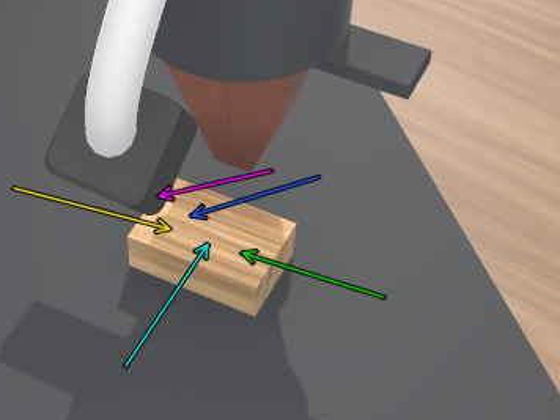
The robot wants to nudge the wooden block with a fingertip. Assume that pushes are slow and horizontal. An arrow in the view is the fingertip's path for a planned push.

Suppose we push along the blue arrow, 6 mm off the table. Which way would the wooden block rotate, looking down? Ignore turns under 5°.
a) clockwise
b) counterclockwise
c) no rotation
b
